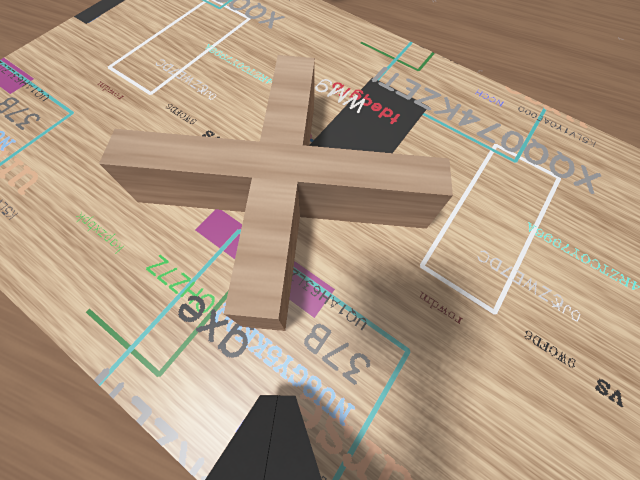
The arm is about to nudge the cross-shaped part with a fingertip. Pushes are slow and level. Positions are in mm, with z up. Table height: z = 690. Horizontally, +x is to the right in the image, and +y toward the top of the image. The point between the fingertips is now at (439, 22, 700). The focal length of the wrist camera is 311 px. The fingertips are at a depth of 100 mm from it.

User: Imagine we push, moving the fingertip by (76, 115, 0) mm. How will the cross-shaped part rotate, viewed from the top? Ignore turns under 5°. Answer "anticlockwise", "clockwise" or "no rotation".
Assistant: anticlockwise

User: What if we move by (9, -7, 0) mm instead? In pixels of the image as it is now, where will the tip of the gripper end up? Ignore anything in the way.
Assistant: (306, 433)
